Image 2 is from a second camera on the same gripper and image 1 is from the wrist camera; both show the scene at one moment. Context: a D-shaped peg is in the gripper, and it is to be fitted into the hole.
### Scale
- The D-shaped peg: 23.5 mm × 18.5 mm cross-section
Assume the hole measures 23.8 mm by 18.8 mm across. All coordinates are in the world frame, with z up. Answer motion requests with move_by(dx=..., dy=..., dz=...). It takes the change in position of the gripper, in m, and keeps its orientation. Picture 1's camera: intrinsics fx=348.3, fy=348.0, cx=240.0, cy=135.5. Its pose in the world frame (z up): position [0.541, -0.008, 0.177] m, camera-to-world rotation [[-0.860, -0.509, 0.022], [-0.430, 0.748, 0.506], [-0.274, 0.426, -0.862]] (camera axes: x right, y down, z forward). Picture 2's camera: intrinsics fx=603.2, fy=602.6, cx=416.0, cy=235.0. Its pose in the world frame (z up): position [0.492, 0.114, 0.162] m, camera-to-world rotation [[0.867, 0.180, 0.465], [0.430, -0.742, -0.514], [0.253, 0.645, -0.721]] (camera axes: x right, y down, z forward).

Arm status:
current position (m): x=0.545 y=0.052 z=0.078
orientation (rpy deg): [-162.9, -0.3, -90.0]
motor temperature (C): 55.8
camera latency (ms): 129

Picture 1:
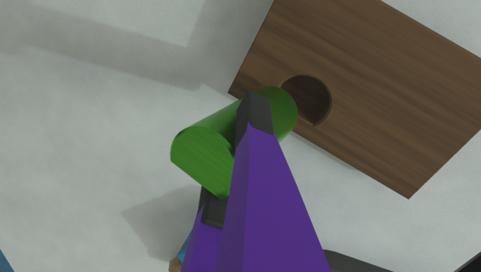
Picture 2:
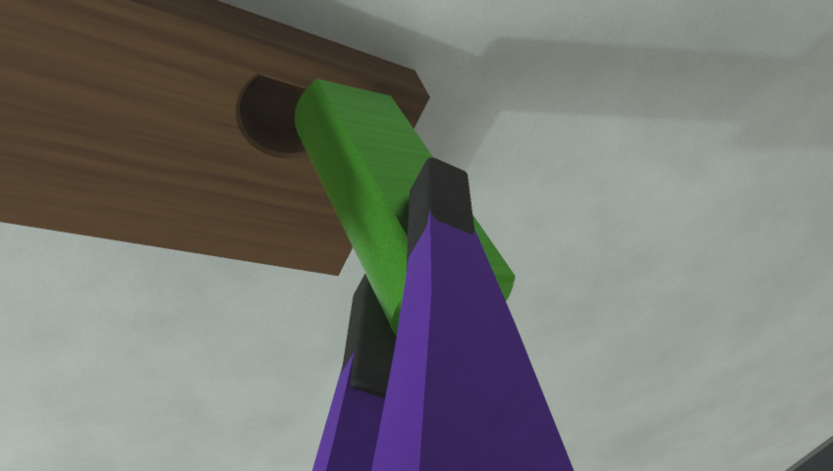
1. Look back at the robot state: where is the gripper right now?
x=0.545 y=0.052 z=0.078
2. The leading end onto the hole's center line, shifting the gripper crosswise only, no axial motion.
move_by(dx=-0.009, dy=-0.008, dz=0.000)
